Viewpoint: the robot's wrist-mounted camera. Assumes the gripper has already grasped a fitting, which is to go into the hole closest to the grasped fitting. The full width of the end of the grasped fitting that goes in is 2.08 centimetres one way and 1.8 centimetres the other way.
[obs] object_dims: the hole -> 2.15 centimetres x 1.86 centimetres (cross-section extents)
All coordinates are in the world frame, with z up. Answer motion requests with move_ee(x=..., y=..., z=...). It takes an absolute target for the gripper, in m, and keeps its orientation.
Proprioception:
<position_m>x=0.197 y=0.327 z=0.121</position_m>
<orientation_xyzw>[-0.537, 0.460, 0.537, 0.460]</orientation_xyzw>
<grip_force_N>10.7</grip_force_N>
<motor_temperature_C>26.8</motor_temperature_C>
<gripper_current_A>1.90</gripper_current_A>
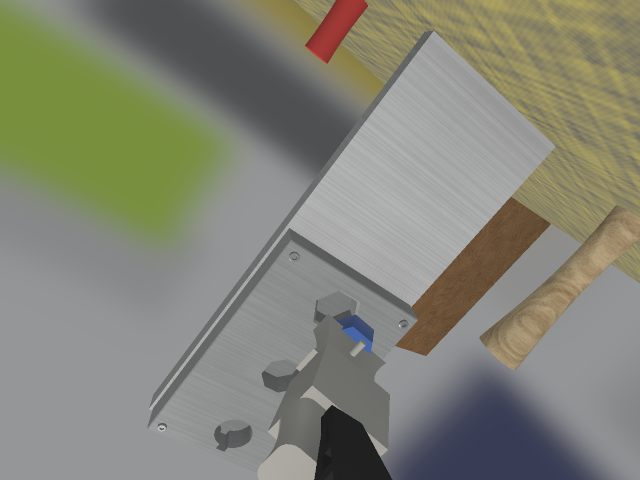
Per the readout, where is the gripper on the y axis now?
0.327

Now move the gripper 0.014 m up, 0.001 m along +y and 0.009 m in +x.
move_ee(x=0.206, y=0.328, z=0.135)
